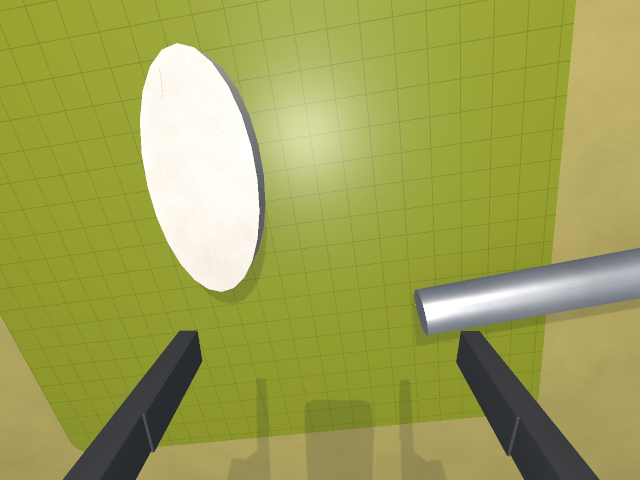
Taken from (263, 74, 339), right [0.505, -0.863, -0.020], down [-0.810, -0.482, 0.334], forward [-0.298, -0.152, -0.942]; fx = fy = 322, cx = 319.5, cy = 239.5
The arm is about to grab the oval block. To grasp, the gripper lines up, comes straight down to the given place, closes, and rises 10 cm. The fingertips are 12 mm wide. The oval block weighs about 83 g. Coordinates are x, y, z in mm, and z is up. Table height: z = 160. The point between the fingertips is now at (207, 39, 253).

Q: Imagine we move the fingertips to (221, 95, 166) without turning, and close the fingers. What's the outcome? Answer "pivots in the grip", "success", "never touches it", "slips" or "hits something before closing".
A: hits something before closing

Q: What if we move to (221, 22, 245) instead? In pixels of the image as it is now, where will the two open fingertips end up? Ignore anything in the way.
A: (272, 321) and (516, 321)

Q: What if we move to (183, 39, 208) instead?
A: (216, 319) and (389, 319)
